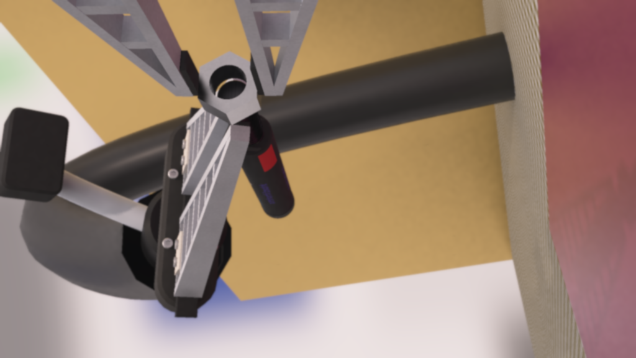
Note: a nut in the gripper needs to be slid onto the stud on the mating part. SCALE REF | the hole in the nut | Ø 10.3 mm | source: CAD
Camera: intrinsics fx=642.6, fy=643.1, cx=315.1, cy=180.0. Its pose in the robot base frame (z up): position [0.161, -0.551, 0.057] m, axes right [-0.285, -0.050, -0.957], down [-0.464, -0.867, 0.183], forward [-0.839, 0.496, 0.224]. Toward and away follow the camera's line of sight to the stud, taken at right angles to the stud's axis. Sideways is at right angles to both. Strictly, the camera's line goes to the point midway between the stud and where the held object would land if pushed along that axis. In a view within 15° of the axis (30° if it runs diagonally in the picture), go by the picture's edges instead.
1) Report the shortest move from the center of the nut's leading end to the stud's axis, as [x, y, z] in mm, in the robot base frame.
[0.0, 0.0, 0.0]

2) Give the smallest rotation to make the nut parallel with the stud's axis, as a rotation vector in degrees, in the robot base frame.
[0, 0, 0]

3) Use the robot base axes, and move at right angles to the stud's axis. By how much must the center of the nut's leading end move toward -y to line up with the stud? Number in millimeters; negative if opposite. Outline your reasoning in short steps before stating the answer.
Move to the right ≈ 0.0 mm, along [-0.14, 0.32, -0.94]
Move further from the camera ≈ 0.0 mm, along [0.27, 0.92, 0.27]
y: 0.0 × 0.32 + 0.0 × 0.92 = 0.0 mm
Answer: 0.0
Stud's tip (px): (233, 95)
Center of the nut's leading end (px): (233, 95)
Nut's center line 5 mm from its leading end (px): (230, 87)
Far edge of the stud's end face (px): (227, 81)
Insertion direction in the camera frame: [0.05, 0.29, 0.95]
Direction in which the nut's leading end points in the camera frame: [0.05, 0.29, 0.96]

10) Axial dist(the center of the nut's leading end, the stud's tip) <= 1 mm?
Yes
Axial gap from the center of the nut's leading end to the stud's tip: 0.2 mm
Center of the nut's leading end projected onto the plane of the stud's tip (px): (233, 95)
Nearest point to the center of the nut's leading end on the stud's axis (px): (233, 94)
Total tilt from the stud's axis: 0 deg
